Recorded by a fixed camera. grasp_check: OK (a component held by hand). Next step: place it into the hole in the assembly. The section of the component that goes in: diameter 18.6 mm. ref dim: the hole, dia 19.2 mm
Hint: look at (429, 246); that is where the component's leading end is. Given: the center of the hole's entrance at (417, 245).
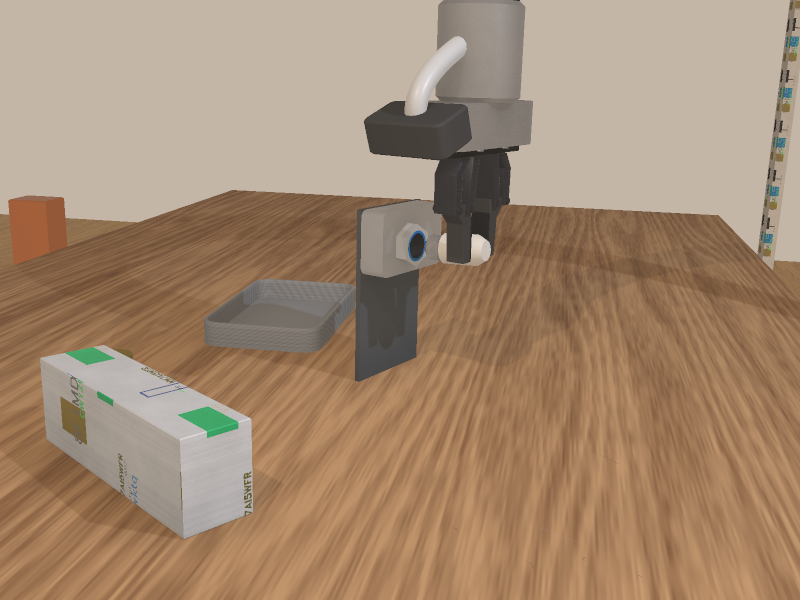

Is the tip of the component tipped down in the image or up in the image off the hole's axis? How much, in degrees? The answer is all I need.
down, 4°
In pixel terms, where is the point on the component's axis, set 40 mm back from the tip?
(477, 250)
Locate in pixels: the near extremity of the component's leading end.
(424, 246)
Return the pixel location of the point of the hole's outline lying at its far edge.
(424, 247)
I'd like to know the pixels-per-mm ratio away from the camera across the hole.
0.7
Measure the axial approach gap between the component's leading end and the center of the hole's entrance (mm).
11.3 mm
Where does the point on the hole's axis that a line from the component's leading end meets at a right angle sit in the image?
(429, 247)
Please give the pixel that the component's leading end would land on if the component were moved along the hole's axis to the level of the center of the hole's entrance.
(416, 244)
